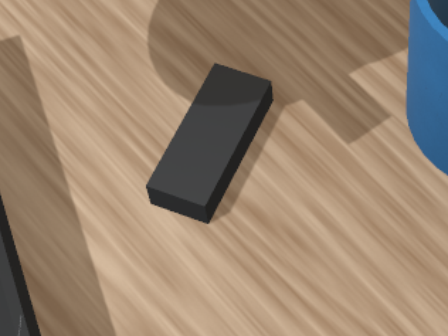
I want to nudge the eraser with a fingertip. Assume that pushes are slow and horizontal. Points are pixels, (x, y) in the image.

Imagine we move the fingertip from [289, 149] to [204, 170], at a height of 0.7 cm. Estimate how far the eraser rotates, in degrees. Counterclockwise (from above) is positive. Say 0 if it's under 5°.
-29
